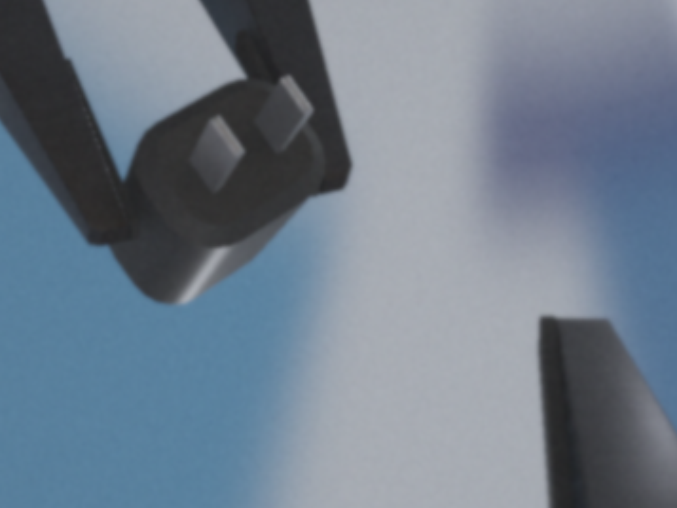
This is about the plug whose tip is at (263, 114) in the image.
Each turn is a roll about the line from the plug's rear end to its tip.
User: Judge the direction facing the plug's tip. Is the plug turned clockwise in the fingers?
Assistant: no

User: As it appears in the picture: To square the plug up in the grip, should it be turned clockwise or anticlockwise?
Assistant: clockwise
